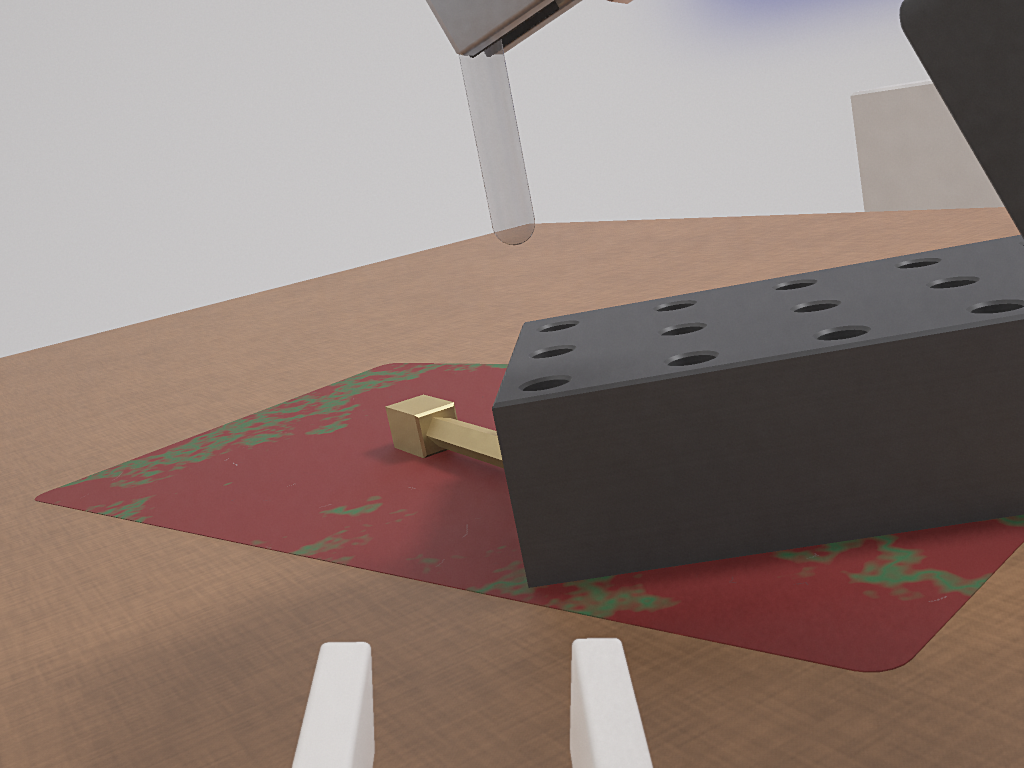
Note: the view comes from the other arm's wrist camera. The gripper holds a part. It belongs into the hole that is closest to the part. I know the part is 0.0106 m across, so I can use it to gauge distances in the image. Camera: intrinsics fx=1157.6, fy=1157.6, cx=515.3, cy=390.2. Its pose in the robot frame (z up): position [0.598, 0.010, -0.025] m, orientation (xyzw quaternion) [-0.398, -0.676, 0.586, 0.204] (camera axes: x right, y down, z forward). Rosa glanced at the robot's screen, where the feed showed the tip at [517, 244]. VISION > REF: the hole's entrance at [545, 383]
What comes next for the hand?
It's lined up and straight, so guide it straight in.
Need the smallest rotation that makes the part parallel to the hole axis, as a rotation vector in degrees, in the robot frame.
[0, 0, 0]
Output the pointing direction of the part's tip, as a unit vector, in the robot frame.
[0.00, 0.00, -1.00]
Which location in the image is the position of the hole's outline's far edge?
[544, 377]
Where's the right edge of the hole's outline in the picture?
[568, 378]
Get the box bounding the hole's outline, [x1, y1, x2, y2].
[521, 376, 568, 390]
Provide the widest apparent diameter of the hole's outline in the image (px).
48 px
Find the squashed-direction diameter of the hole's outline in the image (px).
11 px
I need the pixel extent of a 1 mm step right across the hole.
4.0
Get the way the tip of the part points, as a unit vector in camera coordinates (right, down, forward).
[0.19, 0.95, 0.23]
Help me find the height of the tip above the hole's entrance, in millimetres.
35.4 mm
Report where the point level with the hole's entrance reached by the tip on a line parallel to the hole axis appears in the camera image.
[544, 383]
